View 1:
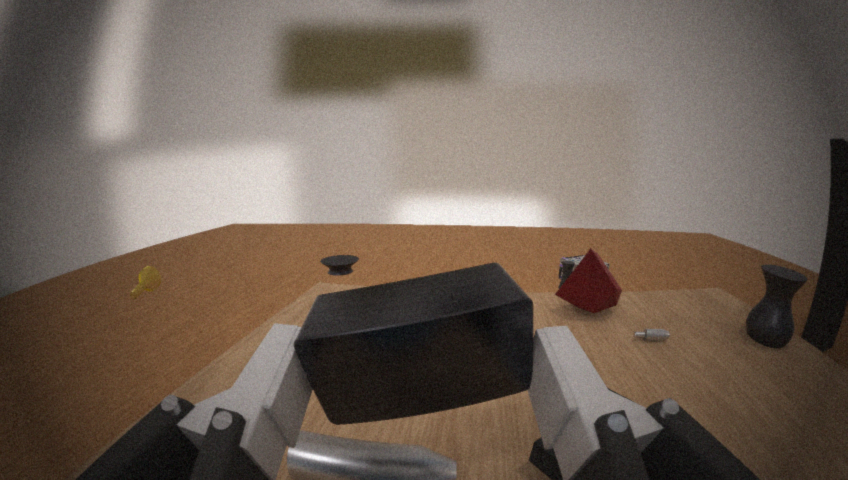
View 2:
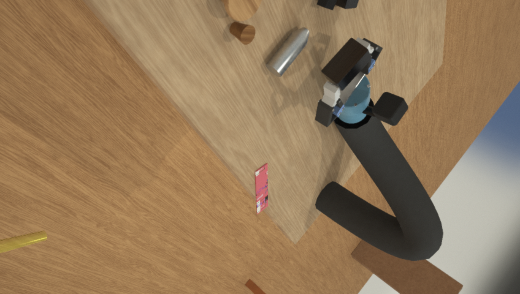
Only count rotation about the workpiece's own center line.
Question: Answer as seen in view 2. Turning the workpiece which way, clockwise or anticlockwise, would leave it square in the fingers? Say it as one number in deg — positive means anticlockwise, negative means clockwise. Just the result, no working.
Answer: 10
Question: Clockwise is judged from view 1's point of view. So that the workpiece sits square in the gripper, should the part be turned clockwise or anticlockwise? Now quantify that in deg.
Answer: Clockwise, 10°
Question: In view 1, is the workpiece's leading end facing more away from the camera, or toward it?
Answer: Away
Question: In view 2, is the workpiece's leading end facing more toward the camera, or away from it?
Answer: Toward
